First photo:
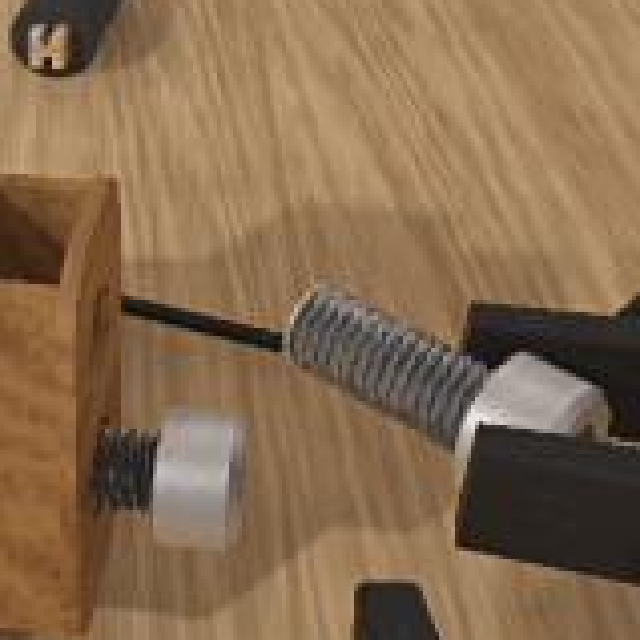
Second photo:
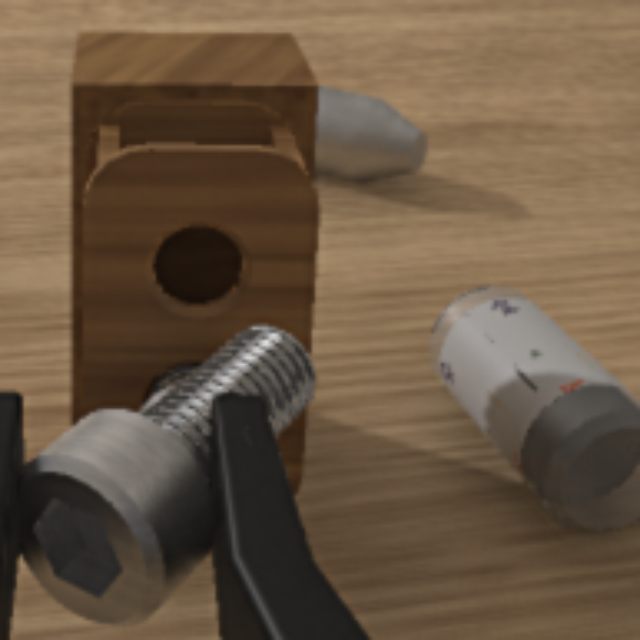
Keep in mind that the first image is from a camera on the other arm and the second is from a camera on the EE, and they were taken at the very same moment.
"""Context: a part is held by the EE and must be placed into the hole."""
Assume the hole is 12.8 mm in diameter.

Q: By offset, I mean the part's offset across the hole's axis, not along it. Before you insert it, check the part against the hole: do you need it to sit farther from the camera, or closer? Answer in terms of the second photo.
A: Closer
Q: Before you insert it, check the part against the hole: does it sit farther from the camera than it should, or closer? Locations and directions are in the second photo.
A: Farther
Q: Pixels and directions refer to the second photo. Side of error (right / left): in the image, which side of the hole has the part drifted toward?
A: Right
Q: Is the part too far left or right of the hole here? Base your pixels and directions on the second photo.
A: right
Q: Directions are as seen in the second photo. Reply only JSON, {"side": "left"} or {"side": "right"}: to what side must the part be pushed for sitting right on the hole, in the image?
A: {"side": "left"}
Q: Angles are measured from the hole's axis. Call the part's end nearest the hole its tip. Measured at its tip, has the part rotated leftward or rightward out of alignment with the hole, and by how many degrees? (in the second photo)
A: Rightward, 34°
